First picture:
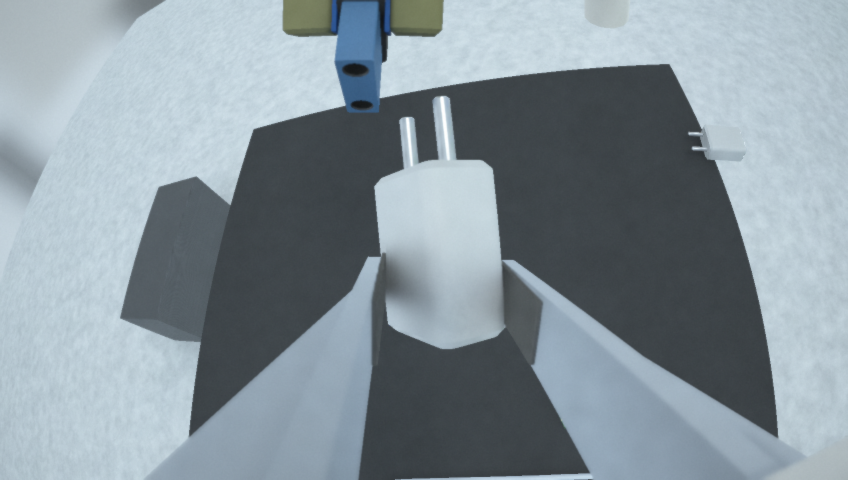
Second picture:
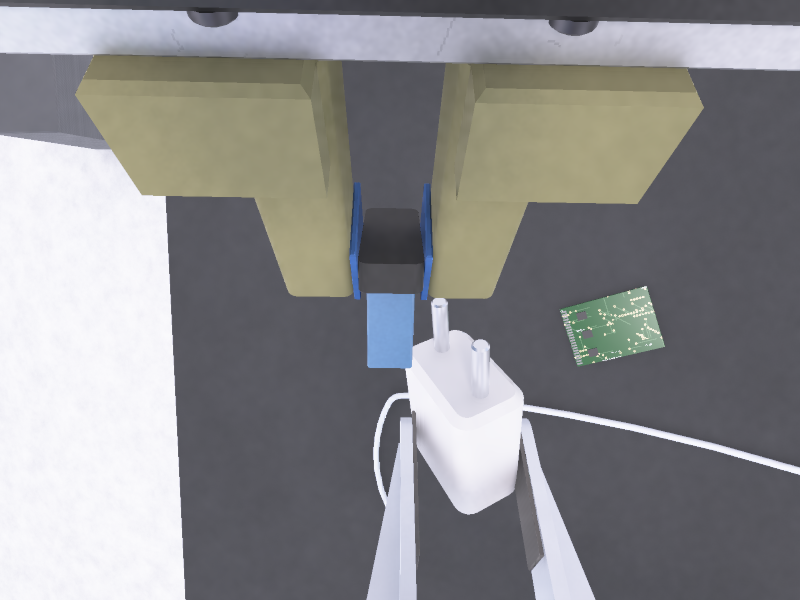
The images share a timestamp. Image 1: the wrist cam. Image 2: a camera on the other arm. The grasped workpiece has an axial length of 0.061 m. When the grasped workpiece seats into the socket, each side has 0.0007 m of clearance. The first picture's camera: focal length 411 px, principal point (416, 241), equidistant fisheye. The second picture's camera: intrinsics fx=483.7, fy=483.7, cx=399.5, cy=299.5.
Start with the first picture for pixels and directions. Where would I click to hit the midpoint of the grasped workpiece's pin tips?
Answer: (422, 108)

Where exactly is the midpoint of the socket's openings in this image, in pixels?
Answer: (358, 89)

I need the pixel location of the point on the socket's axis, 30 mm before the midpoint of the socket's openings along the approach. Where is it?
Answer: (351, 202)

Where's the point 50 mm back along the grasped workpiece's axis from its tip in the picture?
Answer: (440, 294)

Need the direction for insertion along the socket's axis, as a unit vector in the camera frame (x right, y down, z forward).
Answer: [0.02, -0.99, 0.13]

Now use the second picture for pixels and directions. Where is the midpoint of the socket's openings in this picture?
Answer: (390, 330)

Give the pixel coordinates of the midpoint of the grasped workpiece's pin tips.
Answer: (458, 321)

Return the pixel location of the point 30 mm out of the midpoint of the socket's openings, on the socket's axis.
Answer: (389, 428)

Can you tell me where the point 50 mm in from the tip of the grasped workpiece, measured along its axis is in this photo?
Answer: (462, 443)

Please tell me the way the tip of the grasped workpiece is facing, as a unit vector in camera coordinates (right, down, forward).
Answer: [-0.10, -0.78, -0.62]

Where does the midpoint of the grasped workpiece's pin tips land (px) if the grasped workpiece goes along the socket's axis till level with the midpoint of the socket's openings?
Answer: (459, 315)

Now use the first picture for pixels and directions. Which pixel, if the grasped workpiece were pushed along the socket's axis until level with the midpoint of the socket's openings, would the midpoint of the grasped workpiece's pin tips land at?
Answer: (422, 103)

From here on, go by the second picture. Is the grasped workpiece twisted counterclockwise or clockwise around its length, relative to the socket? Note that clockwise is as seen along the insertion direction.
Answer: clockwise

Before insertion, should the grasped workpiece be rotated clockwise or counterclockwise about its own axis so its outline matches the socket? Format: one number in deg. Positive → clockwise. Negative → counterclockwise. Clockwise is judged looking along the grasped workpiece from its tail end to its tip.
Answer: -25

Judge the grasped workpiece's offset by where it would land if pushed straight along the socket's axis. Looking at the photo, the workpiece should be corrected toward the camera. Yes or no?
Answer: Yes

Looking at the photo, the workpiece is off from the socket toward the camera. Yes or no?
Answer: No

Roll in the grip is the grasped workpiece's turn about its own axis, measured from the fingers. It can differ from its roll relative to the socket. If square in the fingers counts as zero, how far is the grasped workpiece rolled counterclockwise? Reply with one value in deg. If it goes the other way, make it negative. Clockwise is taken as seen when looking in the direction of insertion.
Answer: -26

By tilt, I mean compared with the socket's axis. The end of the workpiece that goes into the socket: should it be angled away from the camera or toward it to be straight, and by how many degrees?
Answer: Away from the camera, 10°

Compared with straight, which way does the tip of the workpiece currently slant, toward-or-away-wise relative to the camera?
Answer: Toward the camera

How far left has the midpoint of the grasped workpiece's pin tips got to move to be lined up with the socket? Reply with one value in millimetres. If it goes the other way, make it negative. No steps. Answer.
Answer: 16.0

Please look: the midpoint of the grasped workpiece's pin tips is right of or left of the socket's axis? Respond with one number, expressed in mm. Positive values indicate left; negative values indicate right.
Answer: -16.0

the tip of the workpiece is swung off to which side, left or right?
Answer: left

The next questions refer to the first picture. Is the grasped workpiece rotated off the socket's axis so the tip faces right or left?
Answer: left

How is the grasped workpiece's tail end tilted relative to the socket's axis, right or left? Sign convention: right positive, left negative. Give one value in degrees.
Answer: 7
